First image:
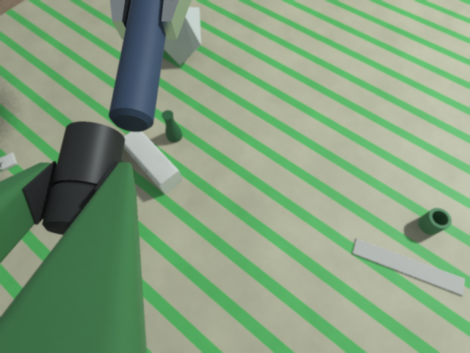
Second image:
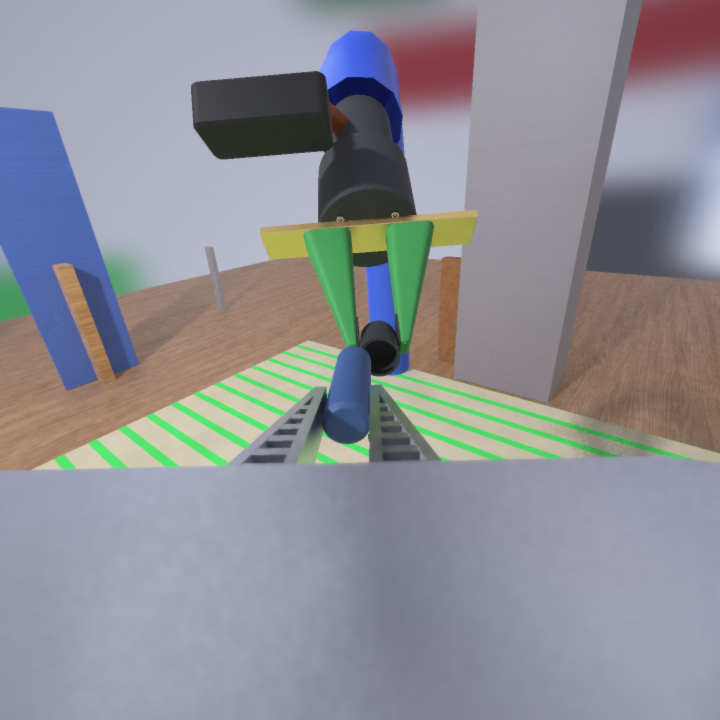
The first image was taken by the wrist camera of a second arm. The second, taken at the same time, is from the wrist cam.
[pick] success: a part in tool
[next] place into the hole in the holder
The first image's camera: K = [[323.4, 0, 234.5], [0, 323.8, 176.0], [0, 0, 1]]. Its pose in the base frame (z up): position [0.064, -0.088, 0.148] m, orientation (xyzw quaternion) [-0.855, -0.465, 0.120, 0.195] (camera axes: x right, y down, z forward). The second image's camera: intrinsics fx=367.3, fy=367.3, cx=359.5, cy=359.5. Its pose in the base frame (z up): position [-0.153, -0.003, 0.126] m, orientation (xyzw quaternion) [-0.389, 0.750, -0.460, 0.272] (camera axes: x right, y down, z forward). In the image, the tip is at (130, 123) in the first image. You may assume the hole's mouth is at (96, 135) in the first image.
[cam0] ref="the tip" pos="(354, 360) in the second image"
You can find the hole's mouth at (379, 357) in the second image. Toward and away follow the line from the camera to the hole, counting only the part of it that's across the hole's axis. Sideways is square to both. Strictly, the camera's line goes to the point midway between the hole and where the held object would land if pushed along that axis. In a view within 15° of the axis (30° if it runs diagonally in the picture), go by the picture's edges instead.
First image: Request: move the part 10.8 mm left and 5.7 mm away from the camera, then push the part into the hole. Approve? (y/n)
Yes. It's already straight, so go ahead.
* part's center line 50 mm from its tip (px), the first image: (148, 20)
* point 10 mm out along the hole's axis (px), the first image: (101, 111)
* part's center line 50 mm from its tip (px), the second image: (347, 409)
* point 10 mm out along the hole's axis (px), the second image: (380, 364)
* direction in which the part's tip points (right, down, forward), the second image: [0.03, -0.34, 0.94]
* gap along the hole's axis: 4.8 mm
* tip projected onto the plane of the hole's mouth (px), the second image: (354, 357)
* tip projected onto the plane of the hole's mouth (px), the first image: (128, 135)
